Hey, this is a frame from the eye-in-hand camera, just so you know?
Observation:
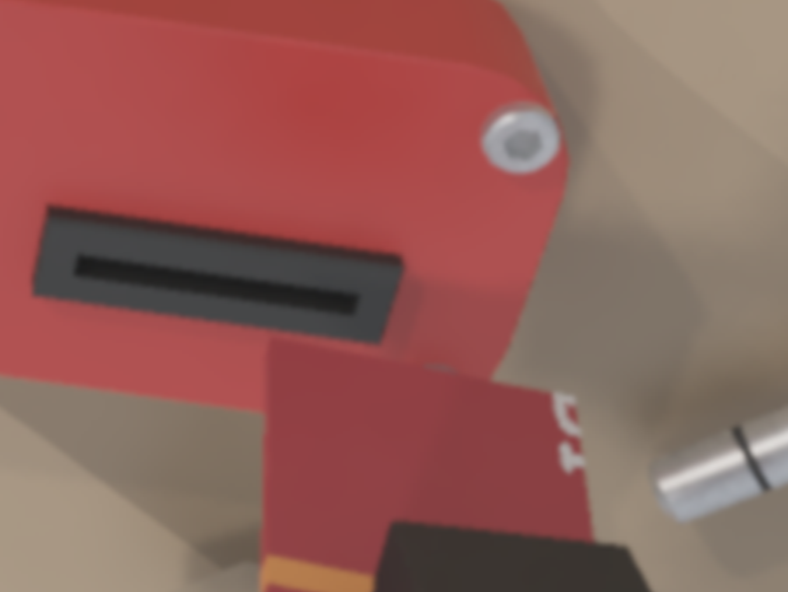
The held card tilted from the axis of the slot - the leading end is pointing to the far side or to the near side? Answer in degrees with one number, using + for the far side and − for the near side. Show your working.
If it were straight, the held card would be seen about 42° from end-on
It's seen about 48° from end-on
Its back end leans 48 - 42 = 6° to the far side, so its leading end points to the near side
So: -6

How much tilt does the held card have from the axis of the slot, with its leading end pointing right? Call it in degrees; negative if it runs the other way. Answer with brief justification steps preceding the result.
Leading end at [418, 373]
10 mm back along its center line: [424, 475]
If it were straight, that would be at [441, 463]
The difference has a component of 18.1 px left
At about 13.65 px/mm, that's 18.1 / 13.65 = 1.3 mm
Its back end leans asin(1.3 / 10) = 7° that way, so its leading end points right
So: 7

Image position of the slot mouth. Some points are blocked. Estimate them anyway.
[216, 285]

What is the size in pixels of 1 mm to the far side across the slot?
9.4

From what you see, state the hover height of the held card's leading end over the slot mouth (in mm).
11.9

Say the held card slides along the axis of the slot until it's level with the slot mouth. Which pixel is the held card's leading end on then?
[394, 278]

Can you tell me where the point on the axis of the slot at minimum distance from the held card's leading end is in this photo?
[228, 379]
